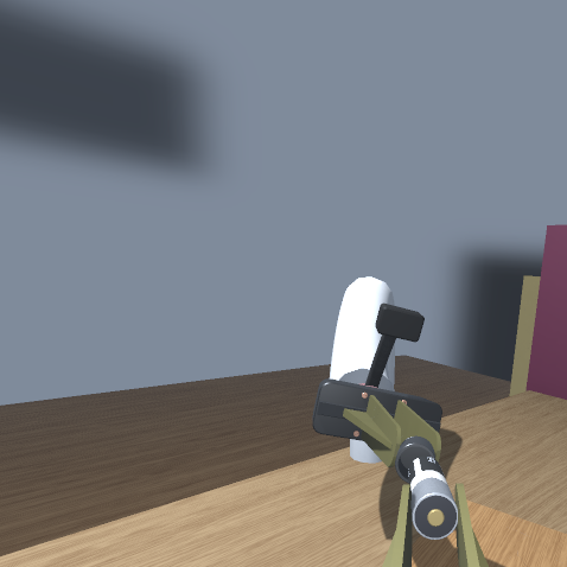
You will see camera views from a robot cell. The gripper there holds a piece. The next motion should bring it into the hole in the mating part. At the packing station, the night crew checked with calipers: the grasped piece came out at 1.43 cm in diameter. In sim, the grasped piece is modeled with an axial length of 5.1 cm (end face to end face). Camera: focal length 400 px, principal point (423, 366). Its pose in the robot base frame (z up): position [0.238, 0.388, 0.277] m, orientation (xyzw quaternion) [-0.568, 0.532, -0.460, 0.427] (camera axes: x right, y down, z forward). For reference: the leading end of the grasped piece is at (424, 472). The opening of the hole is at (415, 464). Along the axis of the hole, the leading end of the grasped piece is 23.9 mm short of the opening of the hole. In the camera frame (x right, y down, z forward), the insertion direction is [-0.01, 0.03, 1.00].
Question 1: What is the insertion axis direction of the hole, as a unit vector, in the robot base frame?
[0.97, 0.00, -0.24]

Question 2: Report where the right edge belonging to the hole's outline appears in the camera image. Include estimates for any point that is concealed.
(433, 464)

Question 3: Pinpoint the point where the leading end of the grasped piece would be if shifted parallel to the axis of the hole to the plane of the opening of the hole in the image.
(424, 461)

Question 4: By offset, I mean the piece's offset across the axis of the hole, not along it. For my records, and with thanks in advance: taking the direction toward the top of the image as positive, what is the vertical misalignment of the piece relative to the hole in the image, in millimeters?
+1 mm

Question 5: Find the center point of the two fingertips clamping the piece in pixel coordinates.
(433, 502)

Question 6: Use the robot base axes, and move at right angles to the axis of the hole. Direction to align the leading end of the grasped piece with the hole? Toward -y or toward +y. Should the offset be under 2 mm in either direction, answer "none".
+y

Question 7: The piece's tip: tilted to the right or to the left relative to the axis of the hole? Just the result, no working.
Left

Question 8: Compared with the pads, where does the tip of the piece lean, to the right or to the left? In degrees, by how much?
4 degrees left

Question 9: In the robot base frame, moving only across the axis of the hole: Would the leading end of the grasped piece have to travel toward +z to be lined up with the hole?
No

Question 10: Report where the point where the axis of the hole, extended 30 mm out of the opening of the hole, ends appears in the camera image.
(414, 479)

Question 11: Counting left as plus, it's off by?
-4 mm

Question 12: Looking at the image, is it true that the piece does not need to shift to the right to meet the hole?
Yes

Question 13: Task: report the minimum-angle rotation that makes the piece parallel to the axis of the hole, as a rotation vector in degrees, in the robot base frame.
[-1, 2, -3]

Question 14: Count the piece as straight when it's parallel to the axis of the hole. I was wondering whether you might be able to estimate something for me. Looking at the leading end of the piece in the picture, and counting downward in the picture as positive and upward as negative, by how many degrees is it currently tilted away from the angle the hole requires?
-2°

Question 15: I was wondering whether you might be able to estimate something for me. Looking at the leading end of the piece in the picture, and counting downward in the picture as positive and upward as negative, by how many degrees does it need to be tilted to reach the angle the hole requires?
+2°

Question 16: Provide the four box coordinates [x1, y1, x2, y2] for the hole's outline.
[398, 446, 433, 481]

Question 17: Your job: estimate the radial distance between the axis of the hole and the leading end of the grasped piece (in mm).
5
